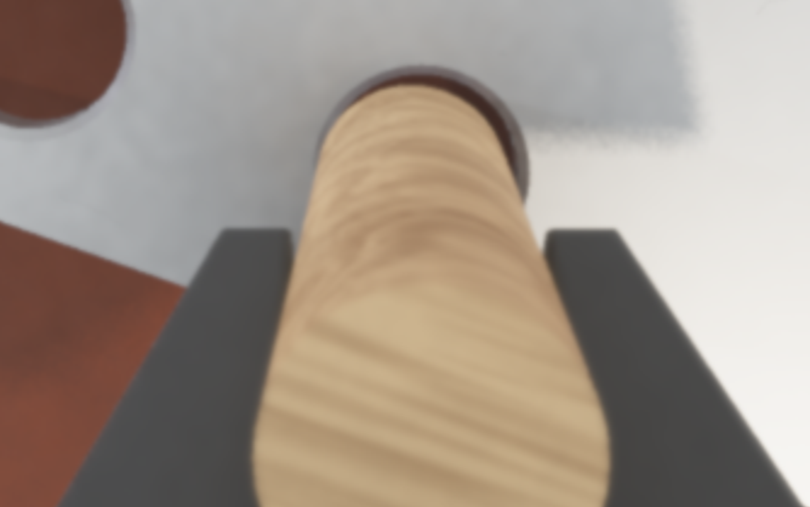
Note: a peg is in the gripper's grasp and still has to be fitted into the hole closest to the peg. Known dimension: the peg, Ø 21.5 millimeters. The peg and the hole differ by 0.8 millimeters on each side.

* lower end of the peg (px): [411, 179]
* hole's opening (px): [421, 173]
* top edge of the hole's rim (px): [421, 75]
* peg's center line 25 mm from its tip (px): [416, 246]
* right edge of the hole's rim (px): [519, 173]
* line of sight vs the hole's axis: 14 degrees
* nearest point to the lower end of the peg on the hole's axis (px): [423, 183]
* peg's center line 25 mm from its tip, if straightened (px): [421, 246]
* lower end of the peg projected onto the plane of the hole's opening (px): [410, 170]
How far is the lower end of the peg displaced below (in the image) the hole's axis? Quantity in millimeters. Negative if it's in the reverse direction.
-0.4
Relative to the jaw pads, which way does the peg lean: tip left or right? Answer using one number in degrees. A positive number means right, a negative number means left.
1
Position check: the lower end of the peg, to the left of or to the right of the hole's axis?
left
